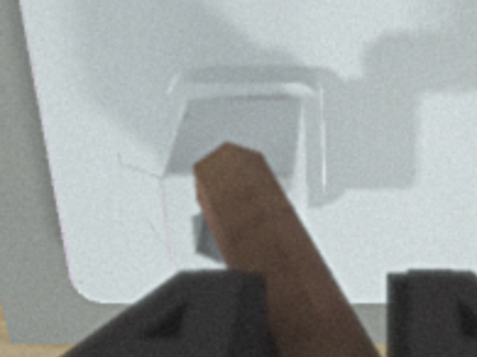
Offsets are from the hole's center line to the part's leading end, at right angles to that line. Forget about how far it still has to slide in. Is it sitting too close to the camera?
Yes
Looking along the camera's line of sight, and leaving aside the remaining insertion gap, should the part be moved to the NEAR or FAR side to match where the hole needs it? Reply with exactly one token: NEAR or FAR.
FAR
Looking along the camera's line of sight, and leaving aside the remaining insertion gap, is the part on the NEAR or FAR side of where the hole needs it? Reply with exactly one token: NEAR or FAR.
NEAR
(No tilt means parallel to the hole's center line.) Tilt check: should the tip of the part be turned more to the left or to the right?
right
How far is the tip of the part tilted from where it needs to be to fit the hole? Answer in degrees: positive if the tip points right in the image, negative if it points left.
-20°
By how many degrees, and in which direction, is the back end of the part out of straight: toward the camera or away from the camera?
6°, toward the camera
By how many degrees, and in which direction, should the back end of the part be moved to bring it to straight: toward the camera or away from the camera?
6°, away from the camera
